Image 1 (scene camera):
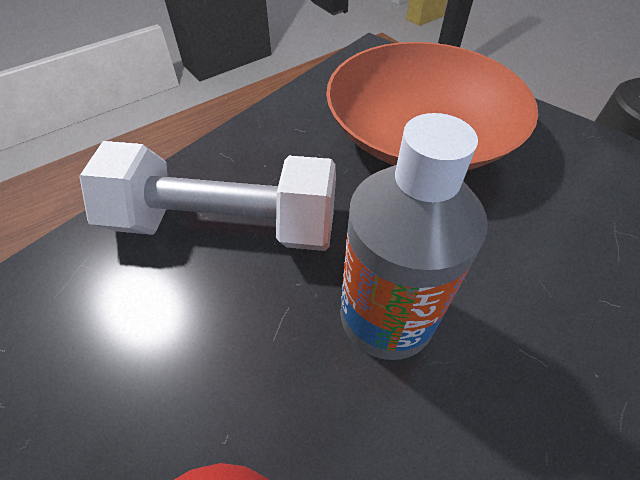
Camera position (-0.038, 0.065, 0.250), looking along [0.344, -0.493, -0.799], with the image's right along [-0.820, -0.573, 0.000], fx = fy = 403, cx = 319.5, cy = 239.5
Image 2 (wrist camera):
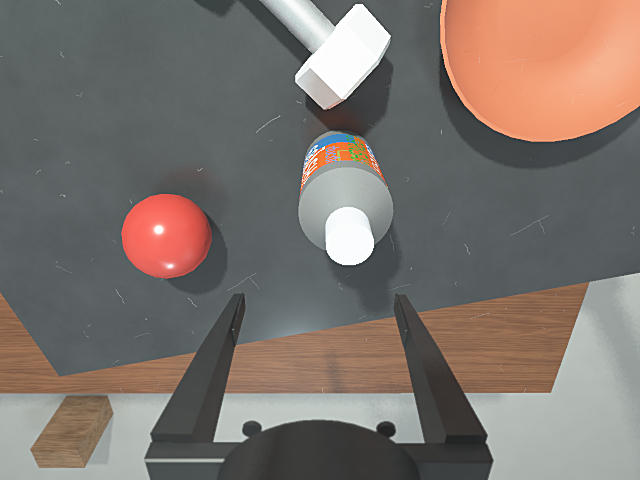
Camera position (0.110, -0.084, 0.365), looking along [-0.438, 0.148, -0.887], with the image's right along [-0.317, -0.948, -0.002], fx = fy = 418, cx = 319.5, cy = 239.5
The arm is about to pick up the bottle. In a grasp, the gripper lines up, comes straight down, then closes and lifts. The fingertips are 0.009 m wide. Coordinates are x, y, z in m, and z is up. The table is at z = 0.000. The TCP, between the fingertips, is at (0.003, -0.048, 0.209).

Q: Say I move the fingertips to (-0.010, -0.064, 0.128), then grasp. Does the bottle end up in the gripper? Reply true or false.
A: true

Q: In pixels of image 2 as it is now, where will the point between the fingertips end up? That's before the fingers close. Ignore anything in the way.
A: (350, 235)
